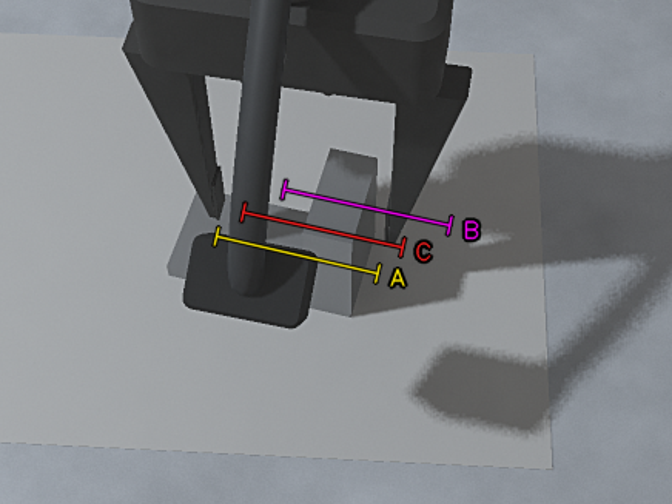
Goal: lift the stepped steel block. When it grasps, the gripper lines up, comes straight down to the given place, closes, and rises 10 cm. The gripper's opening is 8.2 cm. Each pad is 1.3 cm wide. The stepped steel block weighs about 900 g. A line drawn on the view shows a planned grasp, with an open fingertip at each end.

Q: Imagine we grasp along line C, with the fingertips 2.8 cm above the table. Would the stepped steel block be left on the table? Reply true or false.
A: false
